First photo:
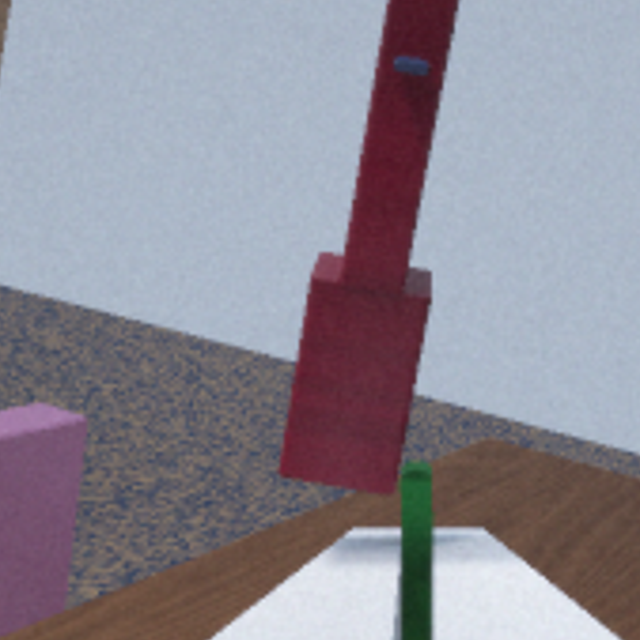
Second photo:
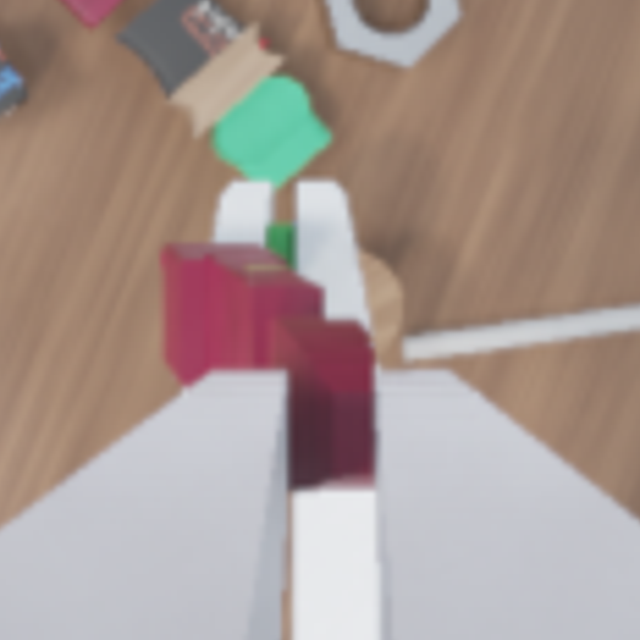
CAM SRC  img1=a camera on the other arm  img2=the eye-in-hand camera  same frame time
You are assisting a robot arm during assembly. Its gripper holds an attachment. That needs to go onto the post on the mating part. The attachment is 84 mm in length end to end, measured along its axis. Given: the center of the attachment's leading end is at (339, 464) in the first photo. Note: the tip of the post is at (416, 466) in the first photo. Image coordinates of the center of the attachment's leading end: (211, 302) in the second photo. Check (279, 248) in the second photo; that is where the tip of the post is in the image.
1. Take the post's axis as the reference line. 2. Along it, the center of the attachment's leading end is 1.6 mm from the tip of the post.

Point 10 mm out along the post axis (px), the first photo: (415, 366)
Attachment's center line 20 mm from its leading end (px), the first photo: (376, 259)
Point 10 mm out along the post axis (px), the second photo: (275, 248)
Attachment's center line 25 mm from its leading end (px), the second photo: (242, 330)
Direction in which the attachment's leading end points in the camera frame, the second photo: [-0.17, -0.11, 0.98]
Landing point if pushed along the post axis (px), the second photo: (212, 302)
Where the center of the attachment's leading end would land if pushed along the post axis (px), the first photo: (339, 481)
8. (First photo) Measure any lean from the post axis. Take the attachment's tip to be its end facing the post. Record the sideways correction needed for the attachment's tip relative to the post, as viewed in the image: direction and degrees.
Right, 11°
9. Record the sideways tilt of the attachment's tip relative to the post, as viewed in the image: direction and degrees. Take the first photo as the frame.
Left, 11°
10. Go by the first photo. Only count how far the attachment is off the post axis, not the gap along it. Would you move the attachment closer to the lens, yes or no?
No
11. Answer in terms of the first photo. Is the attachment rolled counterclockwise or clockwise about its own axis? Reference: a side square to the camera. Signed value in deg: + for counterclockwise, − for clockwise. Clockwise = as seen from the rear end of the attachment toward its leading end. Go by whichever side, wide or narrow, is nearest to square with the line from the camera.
0
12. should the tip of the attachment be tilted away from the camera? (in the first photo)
no
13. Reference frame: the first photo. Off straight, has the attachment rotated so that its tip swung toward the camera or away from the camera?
Away from the camera
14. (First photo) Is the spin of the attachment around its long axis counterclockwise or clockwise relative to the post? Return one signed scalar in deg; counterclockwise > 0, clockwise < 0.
1
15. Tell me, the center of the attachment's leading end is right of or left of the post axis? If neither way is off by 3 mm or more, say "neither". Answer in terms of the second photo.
Left
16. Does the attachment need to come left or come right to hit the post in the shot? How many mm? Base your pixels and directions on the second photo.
Right, 7.2 mm
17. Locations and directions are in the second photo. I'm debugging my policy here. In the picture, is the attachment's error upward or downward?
Downward
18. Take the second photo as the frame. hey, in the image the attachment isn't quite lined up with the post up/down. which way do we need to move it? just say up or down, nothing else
up
